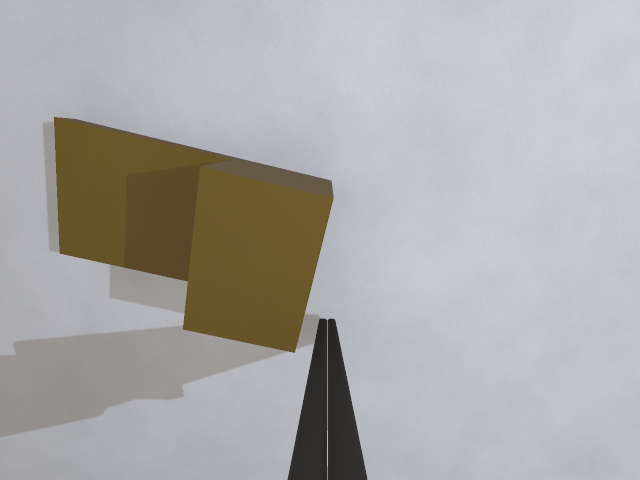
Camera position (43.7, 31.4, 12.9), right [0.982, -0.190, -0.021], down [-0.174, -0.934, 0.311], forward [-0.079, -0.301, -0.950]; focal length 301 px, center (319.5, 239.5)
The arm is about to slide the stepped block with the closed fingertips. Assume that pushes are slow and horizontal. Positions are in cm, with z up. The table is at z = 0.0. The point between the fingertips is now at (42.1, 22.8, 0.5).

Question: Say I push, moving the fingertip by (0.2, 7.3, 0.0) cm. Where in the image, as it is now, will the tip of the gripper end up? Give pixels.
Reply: (298, 180)

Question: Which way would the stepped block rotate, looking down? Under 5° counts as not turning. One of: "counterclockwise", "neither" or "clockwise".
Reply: counterclockwise

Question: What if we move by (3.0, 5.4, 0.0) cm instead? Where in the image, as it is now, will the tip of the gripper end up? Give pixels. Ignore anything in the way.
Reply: (373, 211)
